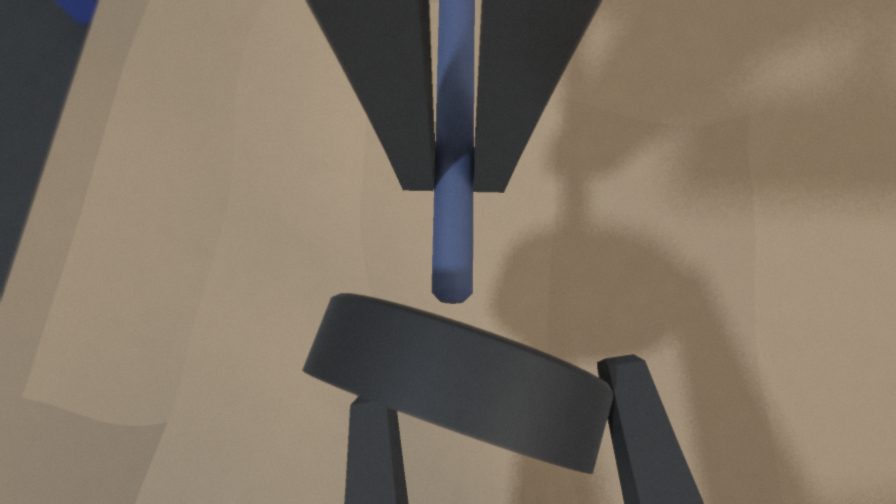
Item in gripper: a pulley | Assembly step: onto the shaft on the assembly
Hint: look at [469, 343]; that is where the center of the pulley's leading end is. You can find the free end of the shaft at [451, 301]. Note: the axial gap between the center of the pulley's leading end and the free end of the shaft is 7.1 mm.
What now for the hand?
Swing the pulley's rear end 18° right, pivoting on its leading end. Move the pulley 3 mm left and 3 mm to the far side. Then slide it straight on.
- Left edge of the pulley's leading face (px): [336, 297]
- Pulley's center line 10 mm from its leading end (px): [448, 406]
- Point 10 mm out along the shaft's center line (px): [450, 363]
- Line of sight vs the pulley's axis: 85°
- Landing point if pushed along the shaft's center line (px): [470, 297]
